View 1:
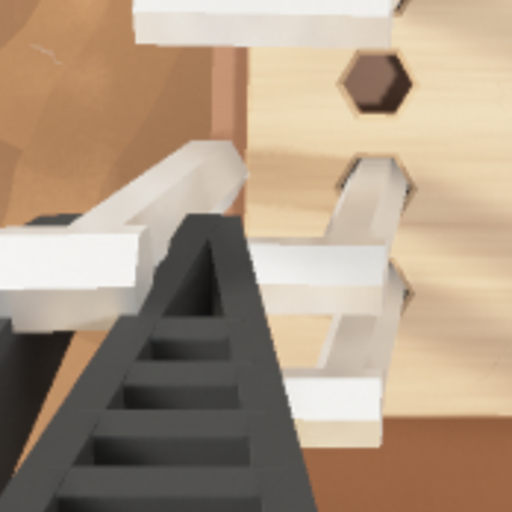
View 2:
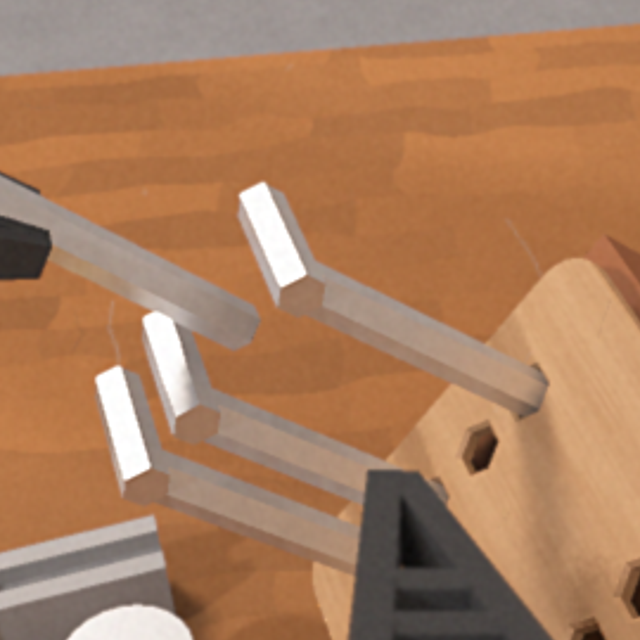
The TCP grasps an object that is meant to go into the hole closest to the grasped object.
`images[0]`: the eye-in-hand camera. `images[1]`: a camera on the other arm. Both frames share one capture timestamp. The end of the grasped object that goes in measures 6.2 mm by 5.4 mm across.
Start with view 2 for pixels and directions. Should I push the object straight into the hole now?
No. Move the object 2 mm down in the image and 12 mm towards the camera. Then guide it straight in.
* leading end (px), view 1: (211, 172)
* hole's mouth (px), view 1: (377, 84)
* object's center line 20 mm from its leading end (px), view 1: (169, 208)
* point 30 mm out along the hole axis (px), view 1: (356, 127)
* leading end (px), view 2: (246, 329)
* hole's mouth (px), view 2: (476, 449)
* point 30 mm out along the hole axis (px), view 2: (300, 370)
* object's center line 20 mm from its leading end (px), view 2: (119, 265)
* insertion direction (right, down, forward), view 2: [0.72, 0.41, 0.56]
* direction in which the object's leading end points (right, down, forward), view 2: [0.70, 0.44, 0.57]
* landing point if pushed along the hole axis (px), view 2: (432, 413)
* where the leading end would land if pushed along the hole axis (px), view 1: (260, 118)
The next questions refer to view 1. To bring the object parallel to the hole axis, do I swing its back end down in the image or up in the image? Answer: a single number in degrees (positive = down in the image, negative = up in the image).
2
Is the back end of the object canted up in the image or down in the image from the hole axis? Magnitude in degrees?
2 degrees up
